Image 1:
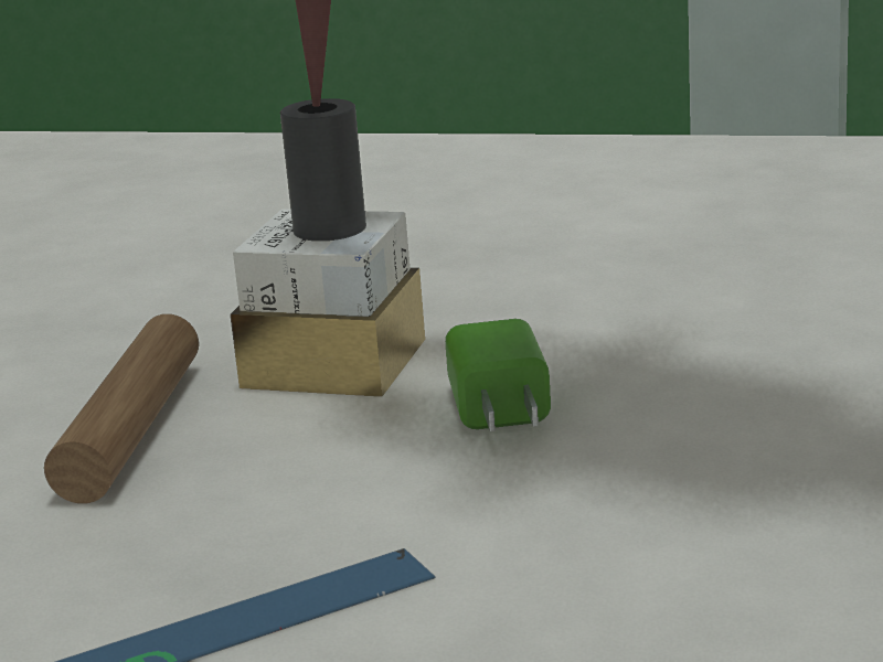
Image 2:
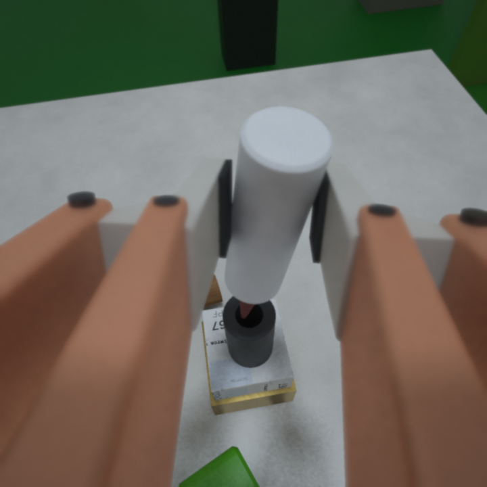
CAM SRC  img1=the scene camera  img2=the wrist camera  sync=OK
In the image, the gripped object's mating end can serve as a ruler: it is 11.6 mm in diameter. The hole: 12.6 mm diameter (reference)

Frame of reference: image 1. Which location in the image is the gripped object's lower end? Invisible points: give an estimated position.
[316, 105]
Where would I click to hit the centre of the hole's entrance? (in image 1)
[317, 108]
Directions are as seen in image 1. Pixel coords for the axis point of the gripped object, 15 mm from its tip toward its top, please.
[315, 57]
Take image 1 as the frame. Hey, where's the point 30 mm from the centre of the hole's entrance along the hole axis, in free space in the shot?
[307, 13]
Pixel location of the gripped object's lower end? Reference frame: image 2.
[243, 315]
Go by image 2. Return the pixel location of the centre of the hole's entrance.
[249, 314]
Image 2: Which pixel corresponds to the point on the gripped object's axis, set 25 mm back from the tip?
[250, 290]
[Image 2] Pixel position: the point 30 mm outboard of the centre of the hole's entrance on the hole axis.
[247, 282]
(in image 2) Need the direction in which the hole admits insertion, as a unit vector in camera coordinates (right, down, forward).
[0.03, 0.56, 0.83]
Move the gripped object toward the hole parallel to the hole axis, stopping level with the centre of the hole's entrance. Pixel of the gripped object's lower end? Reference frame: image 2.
[243, 317]
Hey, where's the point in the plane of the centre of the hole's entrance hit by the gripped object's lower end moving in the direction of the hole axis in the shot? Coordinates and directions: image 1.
[316, 110]
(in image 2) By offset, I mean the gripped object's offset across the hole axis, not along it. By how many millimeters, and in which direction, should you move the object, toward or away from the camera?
1.0 mm away from the camera
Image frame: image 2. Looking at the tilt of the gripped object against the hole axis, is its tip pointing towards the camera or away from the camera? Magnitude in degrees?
0.8° away
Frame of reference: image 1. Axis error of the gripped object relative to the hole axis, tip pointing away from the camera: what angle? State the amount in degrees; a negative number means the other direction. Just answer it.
-5.8
